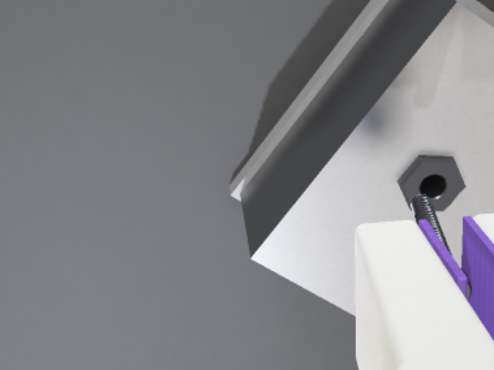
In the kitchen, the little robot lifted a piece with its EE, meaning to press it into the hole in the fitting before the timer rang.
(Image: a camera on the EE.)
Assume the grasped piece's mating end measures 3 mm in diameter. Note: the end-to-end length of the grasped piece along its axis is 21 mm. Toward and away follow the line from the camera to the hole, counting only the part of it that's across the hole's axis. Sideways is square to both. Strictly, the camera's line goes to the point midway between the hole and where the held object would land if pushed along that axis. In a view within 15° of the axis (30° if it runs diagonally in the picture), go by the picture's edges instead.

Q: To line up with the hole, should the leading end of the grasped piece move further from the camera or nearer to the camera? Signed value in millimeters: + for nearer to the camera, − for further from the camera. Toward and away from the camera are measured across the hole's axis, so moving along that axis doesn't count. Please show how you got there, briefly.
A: Tip at [420, 202], hole at [433, 186]
Gap along the axis ≈ 11.2 mm
Pushed straight in, it lands at [400, 167]
Its miss has a component of 33.6 px nearer to the camera
Scale that way ≈ 5.44 px/mm
Offset = 33.6 / 5.44 = 6.2 mm
Answer: -6.2

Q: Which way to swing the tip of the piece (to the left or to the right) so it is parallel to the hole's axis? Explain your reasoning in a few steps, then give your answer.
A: Tip at [420, 202]
10 mm back along its center line: [434, 240]
If it were straight, that would be at [442, 240]
The difference has a component of 6.8 px to the left
At about 7.64 px/mm, that's 6.8 / 7.64 = 0.9 mm
Its tail end leans asin(0.9 / 10) = 5° that way, so its tip points to the right
Answer: left

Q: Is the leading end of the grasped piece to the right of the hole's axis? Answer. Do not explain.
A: no
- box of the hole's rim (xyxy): [420, 175, 446, 198]
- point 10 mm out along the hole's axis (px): [453, 219]
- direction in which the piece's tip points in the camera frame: [0.05, -0.42, 0.91]
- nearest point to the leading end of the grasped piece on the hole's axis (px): [456, 223]
